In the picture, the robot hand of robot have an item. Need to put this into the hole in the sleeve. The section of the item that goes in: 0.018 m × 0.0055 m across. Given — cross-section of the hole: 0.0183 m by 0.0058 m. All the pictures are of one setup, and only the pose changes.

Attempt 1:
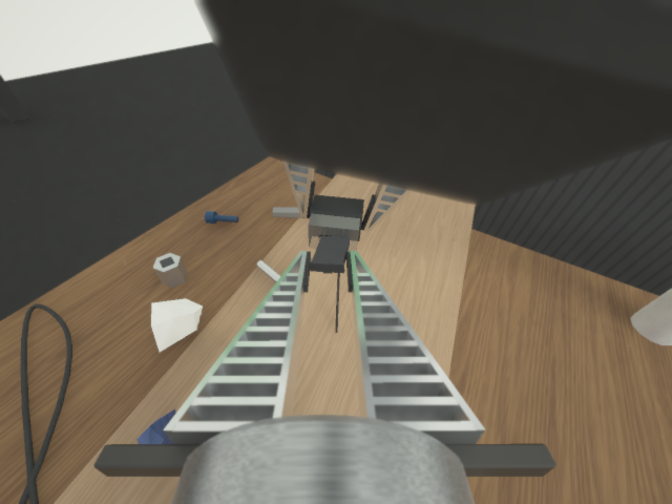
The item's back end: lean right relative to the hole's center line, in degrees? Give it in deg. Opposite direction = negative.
-4.0
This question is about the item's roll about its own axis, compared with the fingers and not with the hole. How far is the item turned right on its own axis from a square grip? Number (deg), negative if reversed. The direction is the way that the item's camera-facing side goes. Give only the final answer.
-4.5
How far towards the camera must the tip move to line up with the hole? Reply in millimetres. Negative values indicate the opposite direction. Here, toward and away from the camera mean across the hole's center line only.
-2.2
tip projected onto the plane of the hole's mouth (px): [336, 237]
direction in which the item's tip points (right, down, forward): [0.19, -0.61, 0.77]

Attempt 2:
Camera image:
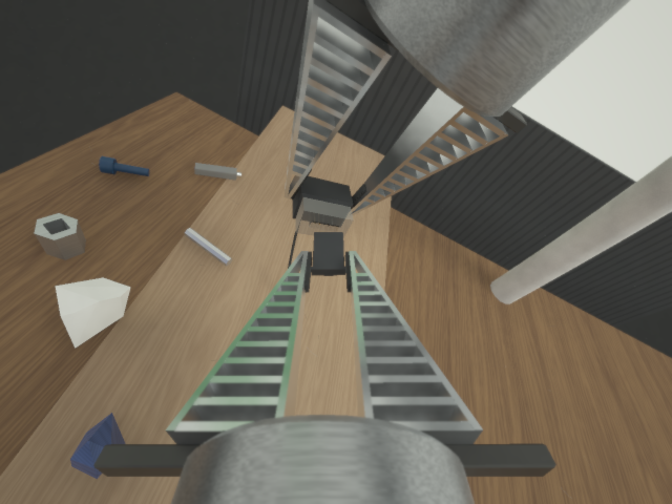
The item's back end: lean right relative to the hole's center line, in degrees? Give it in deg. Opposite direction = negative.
-5.9
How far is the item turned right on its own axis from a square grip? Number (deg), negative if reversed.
0.0
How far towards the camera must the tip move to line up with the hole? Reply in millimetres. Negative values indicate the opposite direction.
1.9
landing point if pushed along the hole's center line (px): [327, 228]
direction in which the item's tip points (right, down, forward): [0.00, -0.80, 0.60]

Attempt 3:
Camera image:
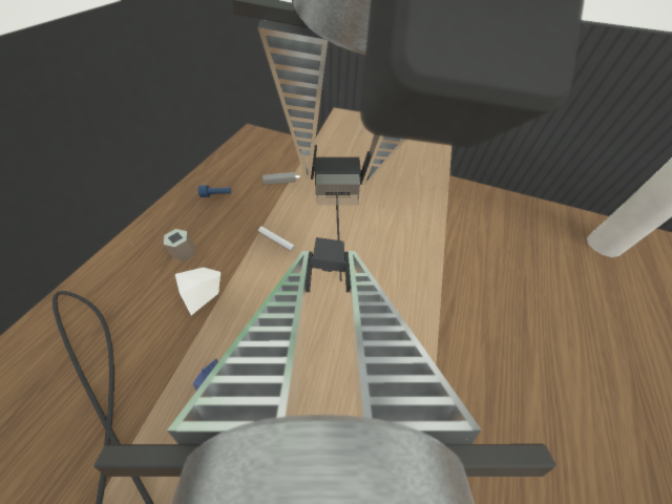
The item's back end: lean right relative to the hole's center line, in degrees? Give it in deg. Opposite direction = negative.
-1.1
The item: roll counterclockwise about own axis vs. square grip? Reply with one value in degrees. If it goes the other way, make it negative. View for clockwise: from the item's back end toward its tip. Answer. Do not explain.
-8.5
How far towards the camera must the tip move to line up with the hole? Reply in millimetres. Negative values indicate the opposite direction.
-0.4
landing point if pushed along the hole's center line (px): [329, 194]
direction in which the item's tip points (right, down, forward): [0.02, -0.49, 0.87]
